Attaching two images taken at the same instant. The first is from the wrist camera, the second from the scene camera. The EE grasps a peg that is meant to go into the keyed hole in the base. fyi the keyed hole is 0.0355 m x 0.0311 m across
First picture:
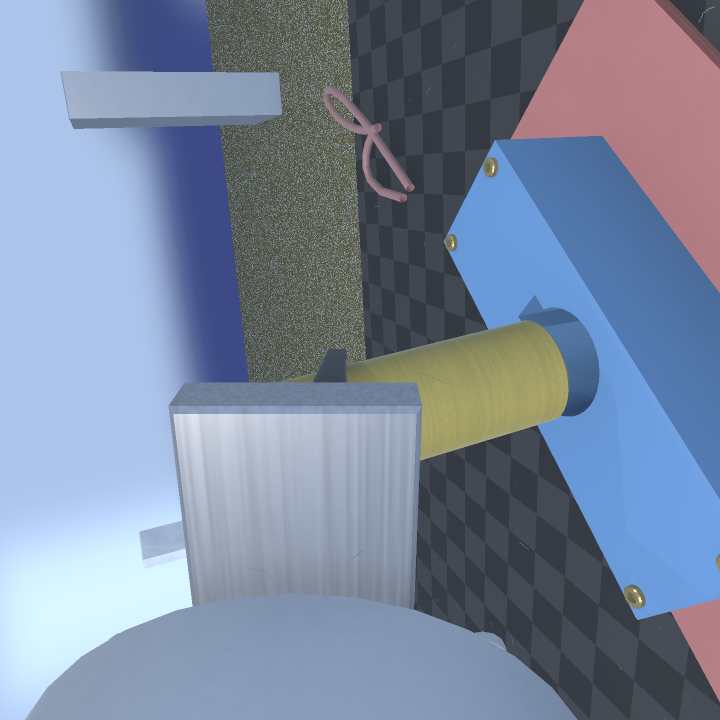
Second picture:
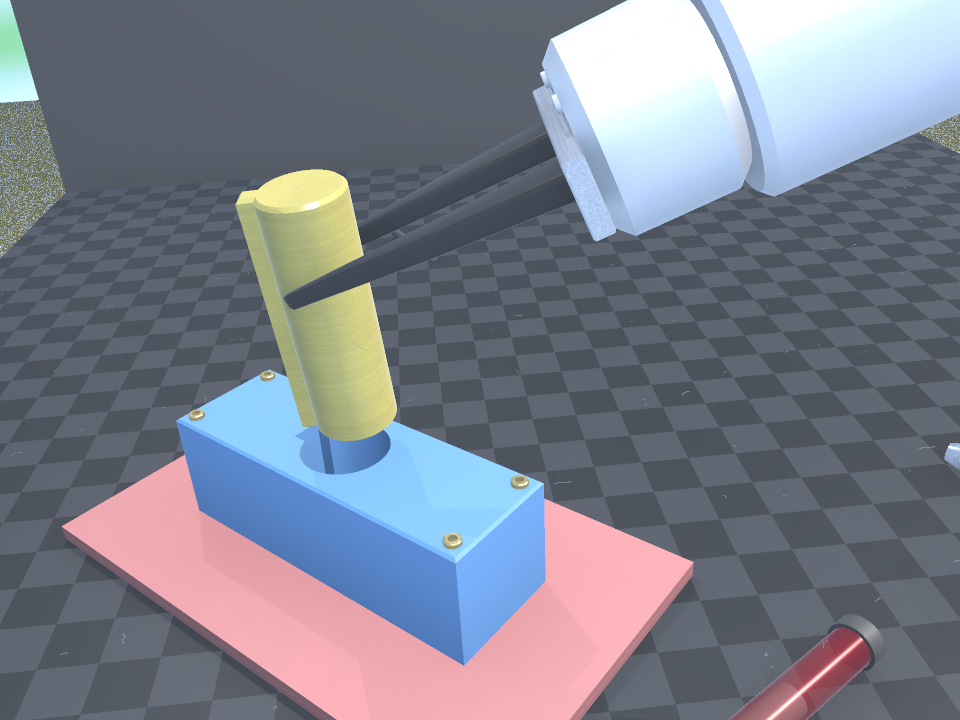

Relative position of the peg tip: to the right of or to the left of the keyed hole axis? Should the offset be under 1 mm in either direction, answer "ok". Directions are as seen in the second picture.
right
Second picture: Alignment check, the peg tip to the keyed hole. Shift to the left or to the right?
left
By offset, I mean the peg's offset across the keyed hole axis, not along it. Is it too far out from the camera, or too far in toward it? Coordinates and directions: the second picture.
Too far out from the camera, 0.7 mm.
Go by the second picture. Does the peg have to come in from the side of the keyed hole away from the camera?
Yes
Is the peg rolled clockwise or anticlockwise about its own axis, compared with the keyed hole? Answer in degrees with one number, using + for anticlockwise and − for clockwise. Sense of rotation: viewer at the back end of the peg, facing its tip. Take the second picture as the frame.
+39
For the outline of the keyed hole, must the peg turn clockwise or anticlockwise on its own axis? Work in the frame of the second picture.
clockwise
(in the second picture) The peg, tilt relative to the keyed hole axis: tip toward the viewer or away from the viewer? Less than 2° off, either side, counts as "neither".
away
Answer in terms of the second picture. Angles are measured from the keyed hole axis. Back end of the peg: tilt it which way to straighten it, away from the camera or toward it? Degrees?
Away from the camera, 5°
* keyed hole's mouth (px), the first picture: (558,362)
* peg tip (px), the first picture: (539,369)
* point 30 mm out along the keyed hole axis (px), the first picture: (466,381)
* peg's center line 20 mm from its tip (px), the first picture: (472,388)
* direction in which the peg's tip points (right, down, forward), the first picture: [0.94, -0.23, 0.26]
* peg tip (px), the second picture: (357,417)
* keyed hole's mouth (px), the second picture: (345,447)
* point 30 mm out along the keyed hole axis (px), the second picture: (334,371)
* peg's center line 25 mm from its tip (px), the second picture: (342,357)
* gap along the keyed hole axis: 10.9 mm
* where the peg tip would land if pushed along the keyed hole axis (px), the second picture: (361,443)
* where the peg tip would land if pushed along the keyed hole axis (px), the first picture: (571,362)
